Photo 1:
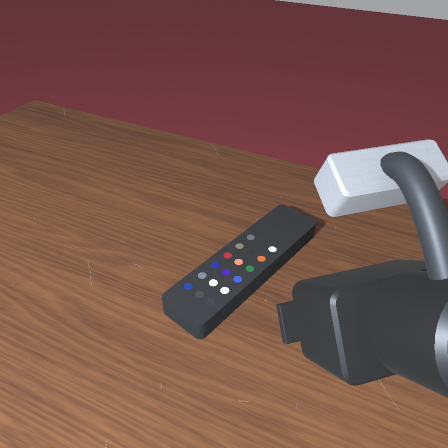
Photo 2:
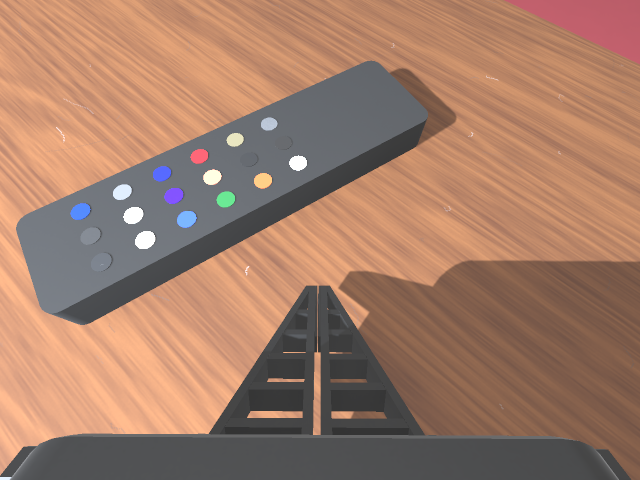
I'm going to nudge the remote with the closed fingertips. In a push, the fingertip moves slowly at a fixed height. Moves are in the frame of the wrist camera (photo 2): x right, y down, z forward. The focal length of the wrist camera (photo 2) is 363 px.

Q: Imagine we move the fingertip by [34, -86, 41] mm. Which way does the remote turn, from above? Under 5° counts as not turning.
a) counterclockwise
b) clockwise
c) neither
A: a

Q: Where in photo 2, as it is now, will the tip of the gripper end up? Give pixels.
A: [392, 94]

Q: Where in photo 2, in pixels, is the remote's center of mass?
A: [243, 176]

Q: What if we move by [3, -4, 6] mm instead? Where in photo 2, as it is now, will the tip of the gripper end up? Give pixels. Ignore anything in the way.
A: [325, 278]

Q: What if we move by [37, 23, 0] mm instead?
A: [423, 357]
